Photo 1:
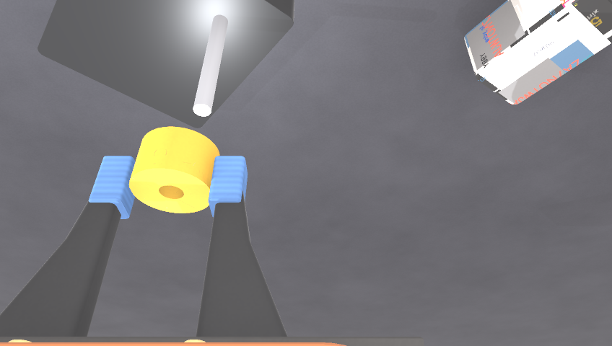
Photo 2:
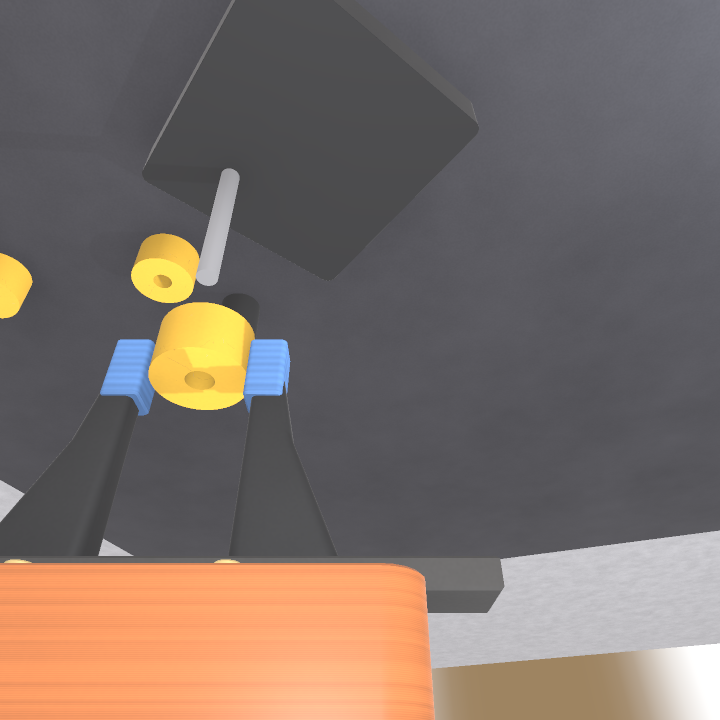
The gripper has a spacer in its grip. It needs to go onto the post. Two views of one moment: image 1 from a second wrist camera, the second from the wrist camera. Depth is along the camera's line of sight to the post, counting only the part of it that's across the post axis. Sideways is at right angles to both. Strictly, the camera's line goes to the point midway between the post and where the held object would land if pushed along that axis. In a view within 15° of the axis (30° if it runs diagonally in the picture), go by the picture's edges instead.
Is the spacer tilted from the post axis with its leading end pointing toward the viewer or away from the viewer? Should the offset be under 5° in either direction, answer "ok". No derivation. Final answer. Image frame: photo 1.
ok
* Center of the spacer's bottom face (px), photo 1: (181, 151)
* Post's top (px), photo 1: (202, 110)
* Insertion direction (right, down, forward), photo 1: [0.01, -0.79, 0.61]
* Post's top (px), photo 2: (206, 277)
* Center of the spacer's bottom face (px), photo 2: (208, 335)
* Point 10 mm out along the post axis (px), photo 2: (200, 303)
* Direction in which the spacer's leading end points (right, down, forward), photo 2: [-0.04, -0.75, 0.66]
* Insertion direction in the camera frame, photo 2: [-0.01, -0.77, 0.64]
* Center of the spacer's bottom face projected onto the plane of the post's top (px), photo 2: (219, 283)
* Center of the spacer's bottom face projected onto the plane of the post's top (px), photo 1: (191, 105)
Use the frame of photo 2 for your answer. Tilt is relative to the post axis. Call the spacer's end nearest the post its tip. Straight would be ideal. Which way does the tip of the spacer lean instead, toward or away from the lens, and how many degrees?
Away from the lens, 2°
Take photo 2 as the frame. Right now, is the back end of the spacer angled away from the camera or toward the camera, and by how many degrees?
Toward the camera, 2 degrees
